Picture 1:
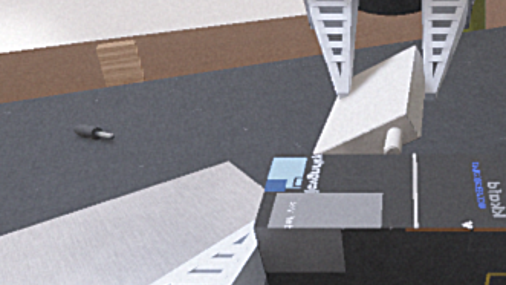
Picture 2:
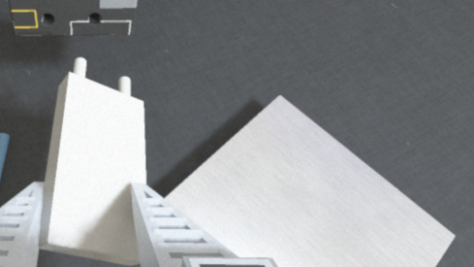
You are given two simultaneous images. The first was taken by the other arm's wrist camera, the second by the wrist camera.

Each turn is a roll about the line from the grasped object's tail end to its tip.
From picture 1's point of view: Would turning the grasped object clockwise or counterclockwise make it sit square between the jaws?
clockwise

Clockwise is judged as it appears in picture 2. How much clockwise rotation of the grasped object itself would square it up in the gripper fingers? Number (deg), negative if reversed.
-28

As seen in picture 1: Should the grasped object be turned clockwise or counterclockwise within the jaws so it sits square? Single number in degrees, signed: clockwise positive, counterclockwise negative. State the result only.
28

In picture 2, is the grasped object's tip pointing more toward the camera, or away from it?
away

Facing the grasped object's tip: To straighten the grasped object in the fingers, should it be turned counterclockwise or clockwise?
clockwise
